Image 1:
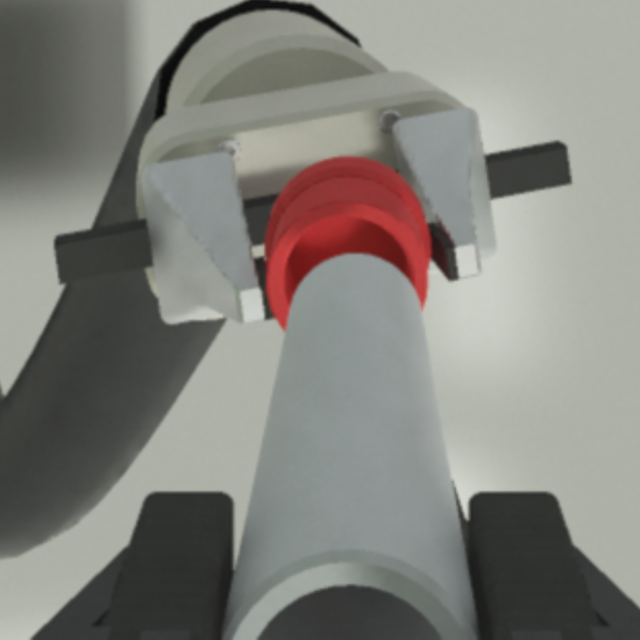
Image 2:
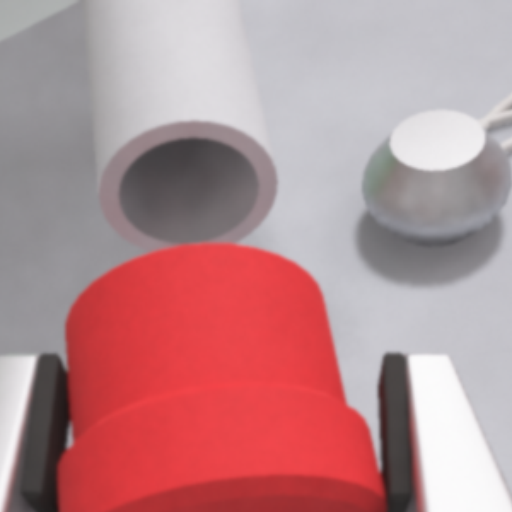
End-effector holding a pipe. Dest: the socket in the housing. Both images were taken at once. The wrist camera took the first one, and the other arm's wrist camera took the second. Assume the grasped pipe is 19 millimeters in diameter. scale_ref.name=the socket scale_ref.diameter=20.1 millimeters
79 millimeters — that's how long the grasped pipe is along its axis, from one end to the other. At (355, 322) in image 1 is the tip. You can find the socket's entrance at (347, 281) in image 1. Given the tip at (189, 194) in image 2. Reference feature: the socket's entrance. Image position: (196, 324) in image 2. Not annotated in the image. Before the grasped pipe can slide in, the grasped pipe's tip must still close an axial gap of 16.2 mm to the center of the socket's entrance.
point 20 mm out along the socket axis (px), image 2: (174, 169)
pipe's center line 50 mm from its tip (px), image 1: (353, 492)
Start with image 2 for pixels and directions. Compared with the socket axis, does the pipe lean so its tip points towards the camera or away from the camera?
towards
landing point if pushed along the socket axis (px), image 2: (208, 321)
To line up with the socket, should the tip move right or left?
left
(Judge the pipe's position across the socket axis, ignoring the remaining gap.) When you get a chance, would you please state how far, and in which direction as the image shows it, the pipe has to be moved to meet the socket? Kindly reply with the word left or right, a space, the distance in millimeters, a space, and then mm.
left 1.2 mm
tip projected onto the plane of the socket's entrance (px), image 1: (355, 281)
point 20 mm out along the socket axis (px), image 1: (346, 333)
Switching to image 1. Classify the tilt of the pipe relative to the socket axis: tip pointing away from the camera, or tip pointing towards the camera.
away
